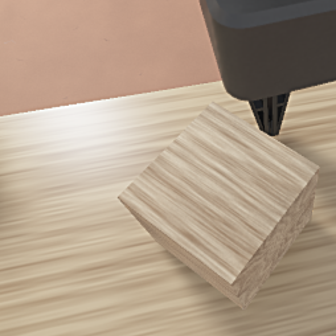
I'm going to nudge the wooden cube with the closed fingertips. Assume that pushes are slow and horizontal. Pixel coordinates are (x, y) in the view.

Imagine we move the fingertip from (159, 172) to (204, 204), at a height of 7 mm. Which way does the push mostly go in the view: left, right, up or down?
right

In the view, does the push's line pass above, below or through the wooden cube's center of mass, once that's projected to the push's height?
Through it

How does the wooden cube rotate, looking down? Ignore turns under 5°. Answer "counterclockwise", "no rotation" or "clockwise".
no rotation
